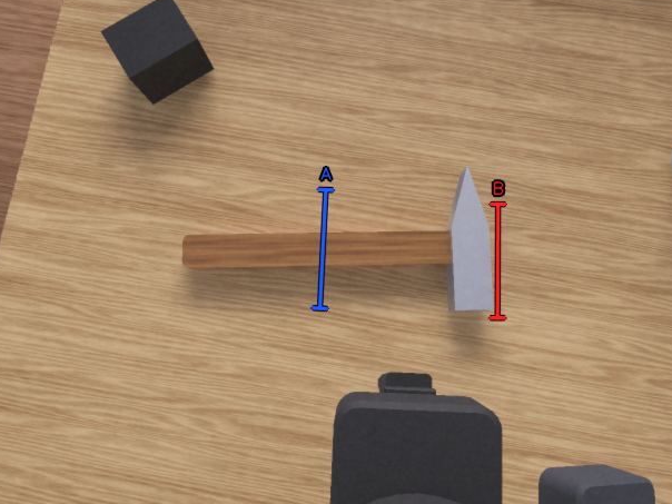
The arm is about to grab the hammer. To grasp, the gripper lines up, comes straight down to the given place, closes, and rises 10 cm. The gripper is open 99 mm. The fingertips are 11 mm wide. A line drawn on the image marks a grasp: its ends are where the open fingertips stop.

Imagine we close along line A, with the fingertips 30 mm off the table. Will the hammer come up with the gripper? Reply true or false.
false
